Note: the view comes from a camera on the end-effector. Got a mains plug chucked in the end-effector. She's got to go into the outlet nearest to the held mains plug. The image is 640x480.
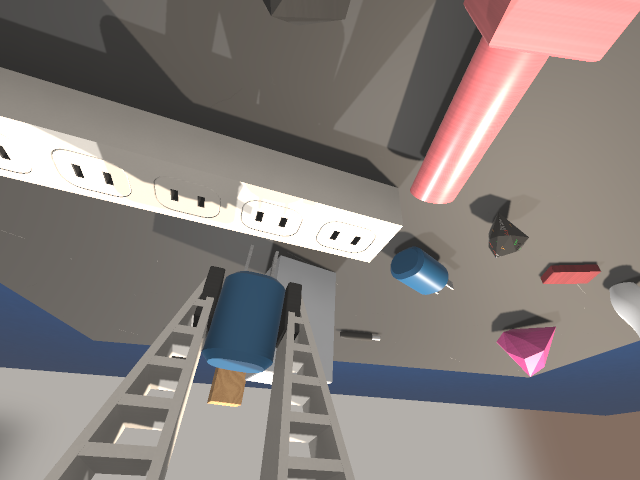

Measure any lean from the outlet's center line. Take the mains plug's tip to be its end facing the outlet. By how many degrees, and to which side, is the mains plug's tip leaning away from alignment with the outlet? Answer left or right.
2 degrees, right
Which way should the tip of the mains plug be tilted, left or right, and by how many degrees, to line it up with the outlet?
Left, 2 degrees
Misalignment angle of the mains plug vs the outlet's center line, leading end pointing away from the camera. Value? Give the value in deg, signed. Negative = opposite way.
0
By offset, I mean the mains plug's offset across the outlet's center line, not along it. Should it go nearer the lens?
Yes
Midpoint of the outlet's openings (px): (271, 219)
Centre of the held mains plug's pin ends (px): (264, 250)
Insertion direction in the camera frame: [0.06, -0.80, 0.60]
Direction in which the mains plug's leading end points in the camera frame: [0.09, -0.79, 0.60]
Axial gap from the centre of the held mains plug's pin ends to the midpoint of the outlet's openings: 17.0 mm
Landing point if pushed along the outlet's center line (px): (269, 224)
